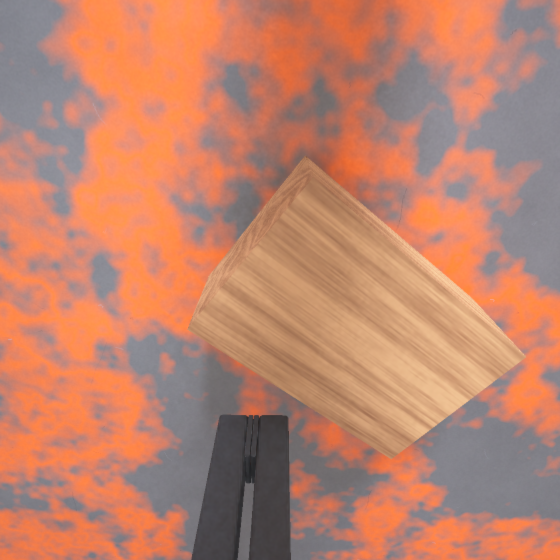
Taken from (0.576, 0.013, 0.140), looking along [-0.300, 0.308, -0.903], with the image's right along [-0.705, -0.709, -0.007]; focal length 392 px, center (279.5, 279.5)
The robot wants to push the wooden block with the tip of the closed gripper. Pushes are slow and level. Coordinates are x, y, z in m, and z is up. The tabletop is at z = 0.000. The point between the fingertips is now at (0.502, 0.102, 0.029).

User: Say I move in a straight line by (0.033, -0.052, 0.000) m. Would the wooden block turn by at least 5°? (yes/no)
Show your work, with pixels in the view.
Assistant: The push goes from (254, 428) to (292, 287).
In the view, it goes mostly up.
The center of mass is at (349, 311). Projected to the push's height, it's at (354, 326).
The push's line passes left of the center of mass.
Pushing up, left of the center of mass, turns it clockwise.
Answer: yes
